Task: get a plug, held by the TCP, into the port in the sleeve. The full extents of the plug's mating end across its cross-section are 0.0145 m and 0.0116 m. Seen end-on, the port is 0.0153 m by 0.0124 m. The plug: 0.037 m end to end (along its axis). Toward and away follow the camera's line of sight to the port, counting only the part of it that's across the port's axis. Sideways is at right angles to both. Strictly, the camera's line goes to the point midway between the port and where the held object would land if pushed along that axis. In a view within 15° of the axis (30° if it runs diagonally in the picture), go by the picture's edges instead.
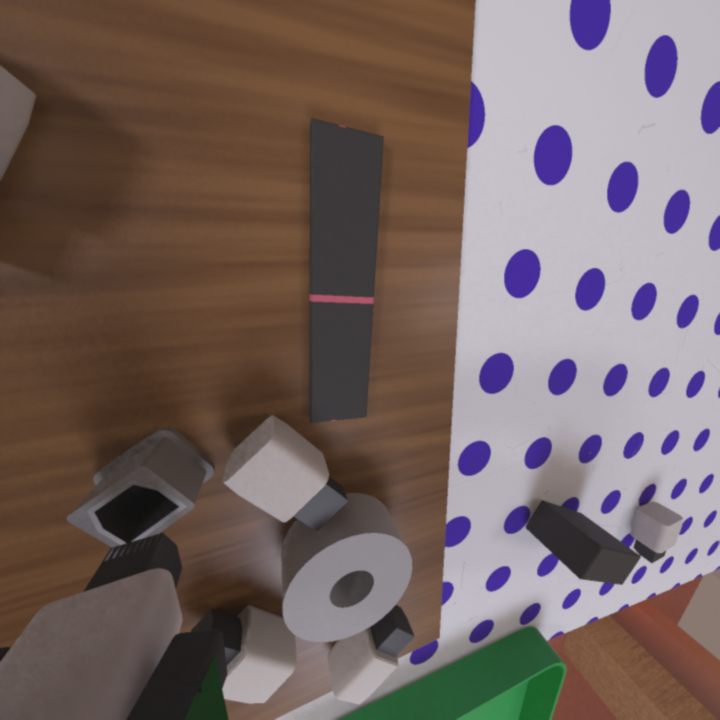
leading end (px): [143, 559]
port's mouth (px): [134, 511]
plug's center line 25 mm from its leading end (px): [78, 698]
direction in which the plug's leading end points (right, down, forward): [-0.36, -0.16, 0.92]
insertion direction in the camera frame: [-0.31, -0.25, 0.92]
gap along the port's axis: 7 mm
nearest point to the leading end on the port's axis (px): [120, 535]
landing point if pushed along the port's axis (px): [155, 534]
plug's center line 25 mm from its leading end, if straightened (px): [69, 712]

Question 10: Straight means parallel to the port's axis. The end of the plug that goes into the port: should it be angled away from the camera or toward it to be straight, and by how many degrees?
Toward the camera, 6°

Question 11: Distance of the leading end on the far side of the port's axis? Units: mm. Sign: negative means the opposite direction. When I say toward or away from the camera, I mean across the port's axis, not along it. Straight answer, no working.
6

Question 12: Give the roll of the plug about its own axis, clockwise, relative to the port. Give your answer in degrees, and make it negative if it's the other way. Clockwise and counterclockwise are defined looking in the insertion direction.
30

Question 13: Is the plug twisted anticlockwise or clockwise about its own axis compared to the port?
clockwise
